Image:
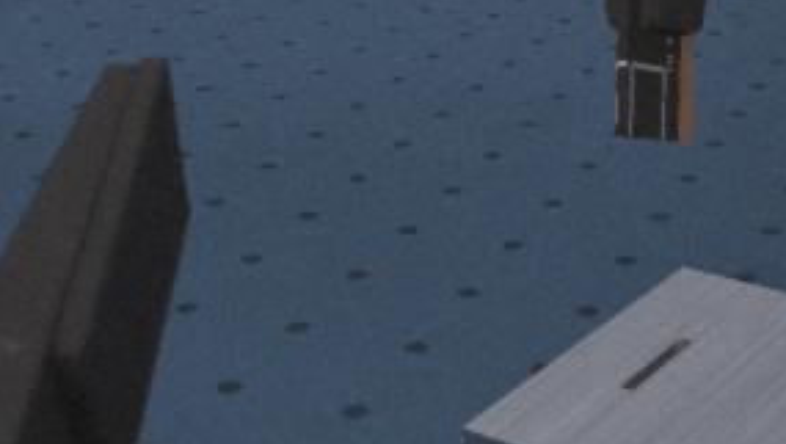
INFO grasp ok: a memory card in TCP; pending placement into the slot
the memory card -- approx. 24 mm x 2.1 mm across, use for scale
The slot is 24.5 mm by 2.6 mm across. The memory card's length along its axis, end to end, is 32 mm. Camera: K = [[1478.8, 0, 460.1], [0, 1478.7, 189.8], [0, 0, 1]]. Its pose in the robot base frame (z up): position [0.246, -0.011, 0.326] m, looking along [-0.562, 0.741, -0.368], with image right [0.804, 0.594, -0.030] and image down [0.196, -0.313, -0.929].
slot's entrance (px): [657, 362]
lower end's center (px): [654, 139]
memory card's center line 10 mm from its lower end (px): [655, 84]
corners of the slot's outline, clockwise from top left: [619, 386], [682, 336], [693, 339], [631, 389]
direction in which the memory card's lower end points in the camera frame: [-0.03, 1.00, 0.00]
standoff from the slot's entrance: 47.4 mm
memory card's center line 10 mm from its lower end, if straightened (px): [655, 87]
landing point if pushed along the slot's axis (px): [649, 370]
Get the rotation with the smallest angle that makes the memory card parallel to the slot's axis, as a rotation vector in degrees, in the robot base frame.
[20, 10, 0]
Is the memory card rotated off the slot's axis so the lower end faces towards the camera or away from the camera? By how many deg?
22.1° towards
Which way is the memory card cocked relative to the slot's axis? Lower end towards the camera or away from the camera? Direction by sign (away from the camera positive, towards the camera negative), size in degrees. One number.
-22.1
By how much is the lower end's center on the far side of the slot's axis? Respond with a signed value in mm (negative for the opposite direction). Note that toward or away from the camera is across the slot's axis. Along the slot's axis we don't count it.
-3.5
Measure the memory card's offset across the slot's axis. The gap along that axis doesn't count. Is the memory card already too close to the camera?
Yes
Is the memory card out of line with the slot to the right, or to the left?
left
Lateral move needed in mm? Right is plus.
1.5 mm
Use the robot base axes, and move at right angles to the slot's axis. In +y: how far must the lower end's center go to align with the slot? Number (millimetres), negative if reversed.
+3.8
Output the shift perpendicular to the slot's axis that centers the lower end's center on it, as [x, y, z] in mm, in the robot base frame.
[-0.4, 3.8, 0.0]
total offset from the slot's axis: 3.8 mm
